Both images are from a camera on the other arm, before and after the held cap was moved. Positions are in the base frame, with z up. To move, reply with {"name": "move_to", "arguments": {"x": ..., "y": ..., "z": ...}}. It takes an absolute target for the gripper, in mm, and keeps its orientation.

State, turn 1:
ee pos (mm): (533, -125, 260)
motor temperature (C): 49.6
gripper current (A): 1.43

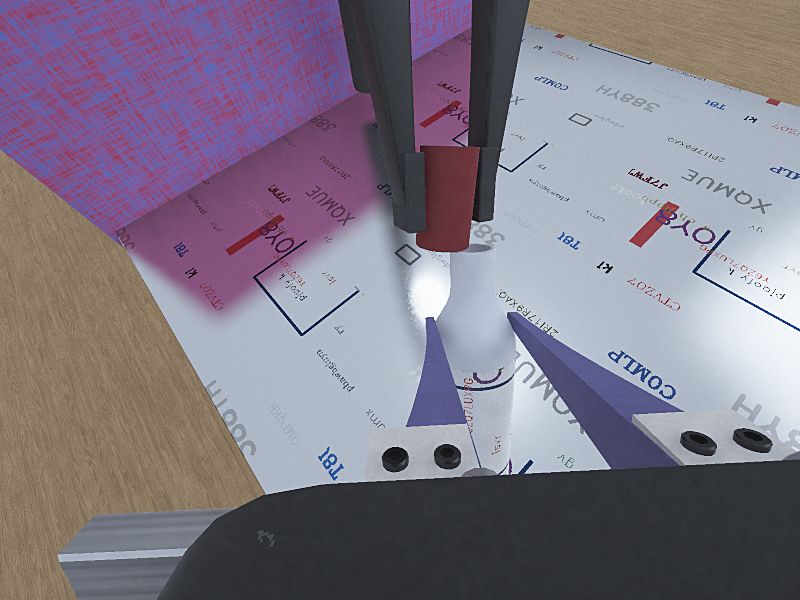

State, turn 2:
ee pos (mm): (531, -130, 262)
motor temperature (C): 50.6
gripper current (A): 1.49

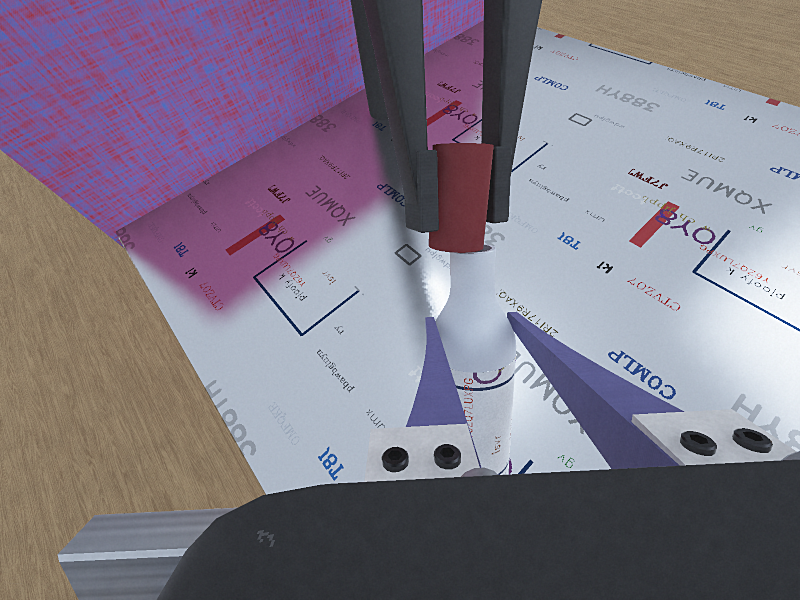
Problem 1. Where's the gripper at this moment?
(531, -130, 262)
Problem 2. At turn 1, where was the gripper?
(533, -125, 260)
